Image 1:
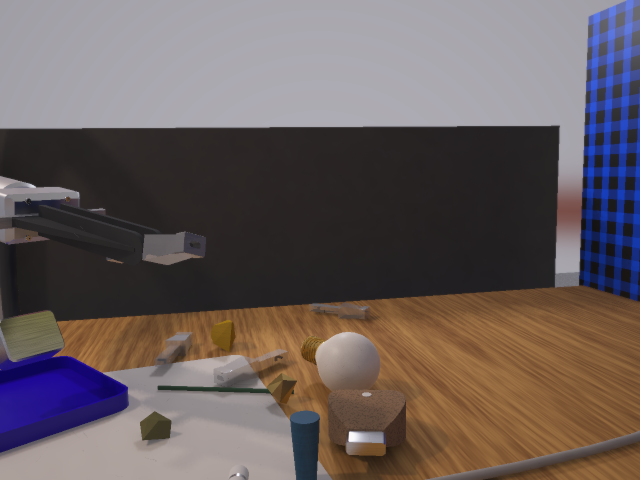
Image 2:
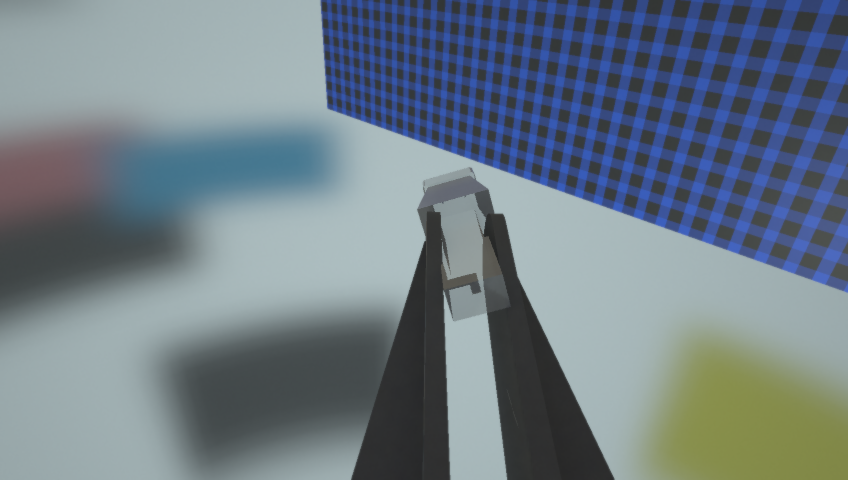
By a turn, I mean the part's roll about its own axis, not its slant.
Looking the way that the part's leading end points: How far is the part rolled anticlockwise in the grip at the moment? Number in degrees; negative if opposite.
18
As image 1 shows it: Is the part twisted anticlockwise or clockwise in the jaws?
clockwise
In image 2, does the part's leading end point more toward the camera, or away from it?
away
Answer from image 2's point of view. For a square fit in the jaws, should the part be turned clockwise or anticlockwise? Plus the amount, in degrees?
clockwise, 18°
